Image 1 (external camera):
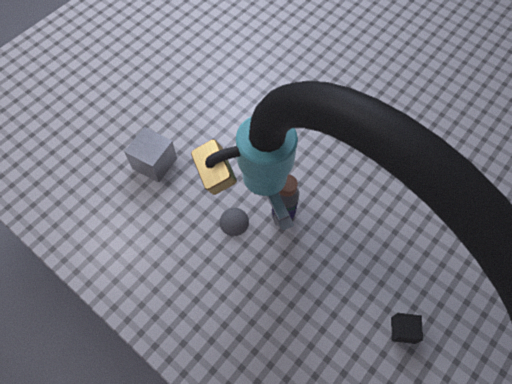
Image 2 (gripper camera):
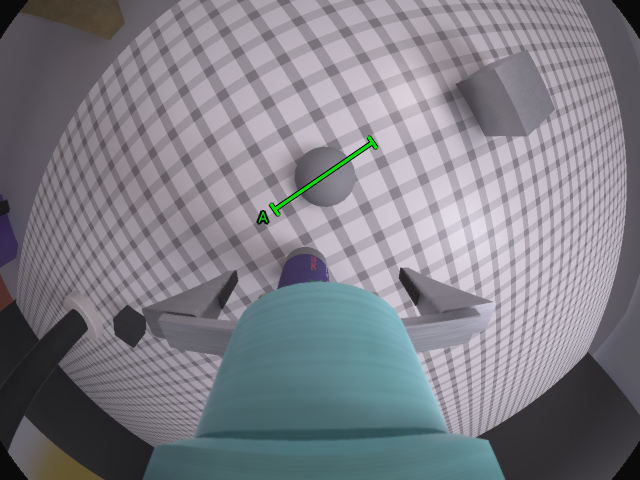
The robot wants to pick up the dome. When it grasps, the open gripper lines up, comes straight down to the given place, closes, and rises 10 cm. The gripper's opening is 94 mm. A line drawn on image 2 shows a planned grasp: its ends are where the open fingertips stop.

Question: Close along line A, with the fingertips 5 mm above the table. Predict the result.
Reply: It's held firmly, and lifts cleanly.
